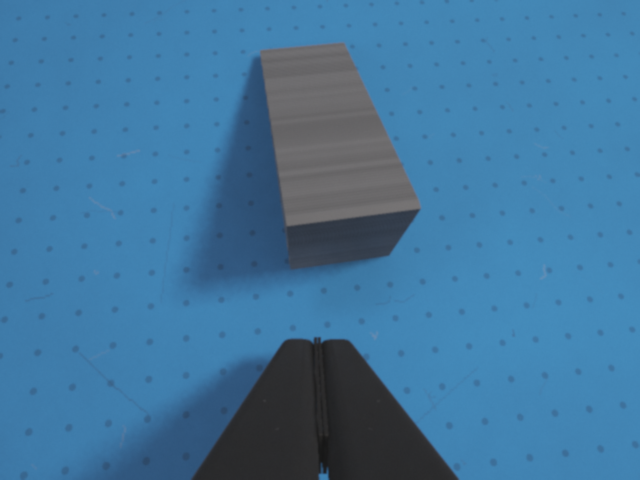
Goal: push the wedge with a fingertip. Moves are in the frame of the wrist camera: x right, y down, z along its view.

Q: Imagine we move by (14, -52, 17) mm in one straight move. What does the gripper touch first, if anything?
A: The wedge

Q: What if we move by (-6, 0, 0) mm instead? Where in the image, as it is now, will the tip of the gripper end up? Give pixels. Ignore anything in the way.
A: (292, 351)

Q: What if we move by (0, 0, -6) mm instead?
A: (316, 358)
